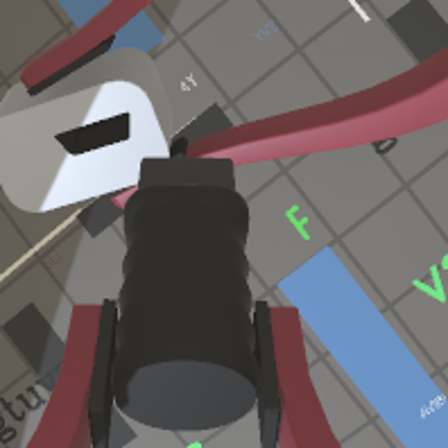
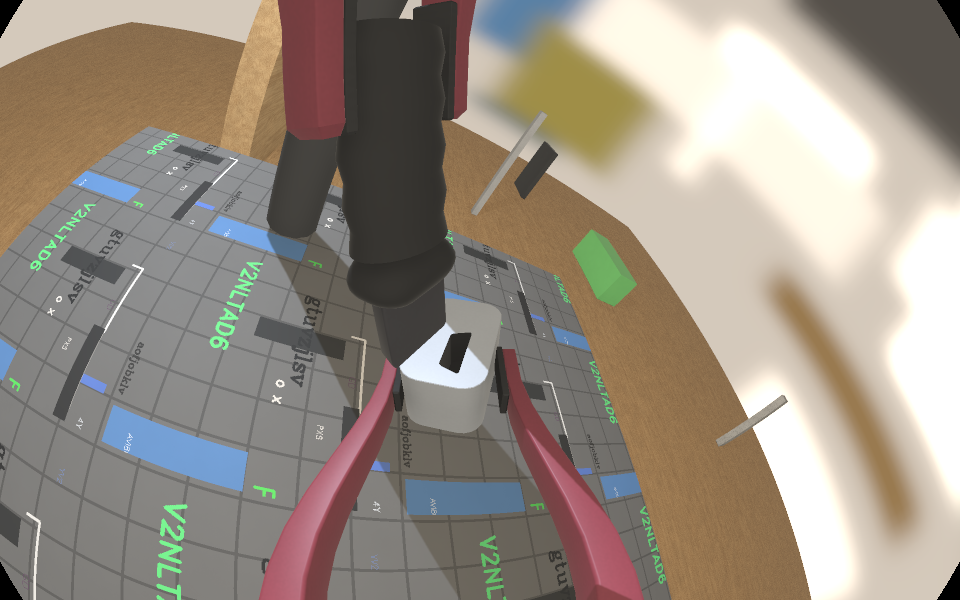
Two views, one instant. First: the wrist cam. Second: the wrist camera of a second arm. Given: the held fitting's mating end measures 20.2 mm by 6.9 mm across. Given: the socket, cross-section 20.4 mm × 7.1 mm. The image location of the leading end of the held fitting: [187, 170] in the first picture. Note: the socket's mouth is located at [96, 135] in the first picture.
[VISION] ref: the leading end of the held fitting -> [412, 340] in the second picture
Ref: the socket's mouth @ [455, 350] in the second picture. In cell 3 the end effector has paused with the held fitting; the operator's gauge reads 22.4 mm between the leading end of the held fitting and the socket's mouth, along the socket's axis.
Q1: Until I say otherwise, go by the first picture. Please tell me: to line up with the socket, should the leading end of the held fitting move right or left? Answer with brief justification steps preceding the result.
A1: Leading end at [187, 170], socket at [96, 135]
Gap along the axis ≈ 22.4 mm
Pushed straight in, it lands at [188, 127]
Its miss has a component of 90.1 px right
Scale that way ≈ 4.03 px/mm
Offset = 90.1 / 4.03 = 22.4 mm
Answer: left
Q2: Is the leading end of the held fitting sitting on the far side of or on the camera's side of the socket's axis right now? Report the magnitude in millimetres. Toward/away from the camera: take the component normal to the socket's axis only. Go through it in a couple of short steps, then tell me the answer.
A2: The first picture: leading end at [187, 170], socket at [96, 135]
The second picture: leading end at [412, 340], socket at [455, 350]
Let g be the gap along the axis, d the offset away from the first picture's camera, and s the offset to the right in the first picture
s ≈ 22.4 mm
In the first picture it looks 2.0 mm out along the axis: 0.45 g + 0.89 d - 0.11 s = 2.0
In the second picture it looks 2.3 mm out along the axis: 0.73 g + 0.46 d - 0.5 s = 2.3
Solving: g = 22.5 mm, d = -6.4 mm
Answer: camera's side, 6.4 mm
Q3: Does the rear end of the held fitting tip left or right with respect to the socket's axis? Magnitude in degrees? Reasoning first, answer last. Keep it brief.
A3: Leading end at [187, 170]
50 mm back along its center line: [185, 321]
If it were straight, that would be at [183, 313]
The difference has a component of 3.7 px right
At about 5.97 px/mm, that's 3.7 / 5.97 = 0.6 mm
Its rear end leans asin(0.6 / 50) = 1° that way, so its leading end points left
Answer: right, 1°
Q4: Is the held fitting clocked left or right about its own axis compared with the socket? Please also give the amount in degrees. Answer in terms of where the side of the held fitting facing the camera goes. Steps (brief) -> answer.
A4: Across its leading end, its midline runs from [144, 169] to [229, 170]
Matched to the socket, that would run from [147, 181] to [227, 158]
So it's rolled about 19° right
Answer: right, 19°
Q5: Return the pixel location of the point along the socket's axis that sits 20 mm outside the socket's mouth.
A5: [85, 174]
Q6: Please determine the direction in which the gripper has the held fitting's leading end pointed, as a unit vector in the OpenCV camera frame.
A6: [-0.06, -0.53, 0.84]
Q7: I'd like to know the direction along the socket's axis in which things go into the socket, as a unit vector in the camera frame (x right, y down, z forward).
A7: [-0.06, -0.50, 0.86]
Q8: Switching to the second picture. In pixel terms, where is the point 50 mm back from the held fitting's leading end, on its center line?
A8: [391, 121]
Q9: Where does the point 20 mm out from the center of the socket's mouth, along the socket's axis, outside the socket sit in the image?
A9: [455, 300]
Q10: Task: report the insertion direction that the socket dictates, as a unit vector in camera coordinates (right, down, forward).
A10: [-0.05, 0.82, 0.56]
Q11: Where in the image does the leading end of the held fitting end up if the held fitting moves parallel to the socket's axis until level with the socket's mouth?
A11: [419, 398]
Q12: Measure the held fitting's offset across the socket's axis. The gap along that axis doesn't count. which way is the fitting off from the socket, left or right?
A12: left
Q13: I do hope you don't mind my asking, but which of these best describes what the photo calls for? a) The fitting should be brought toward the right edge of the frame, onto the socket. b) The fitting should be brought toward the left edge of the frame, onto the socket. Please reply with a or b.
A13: a
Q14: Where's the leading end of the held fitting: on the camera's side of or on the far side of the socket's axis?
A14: camera's side
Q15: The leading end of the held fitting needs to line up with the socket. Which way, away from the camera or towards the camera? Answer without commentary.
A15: away
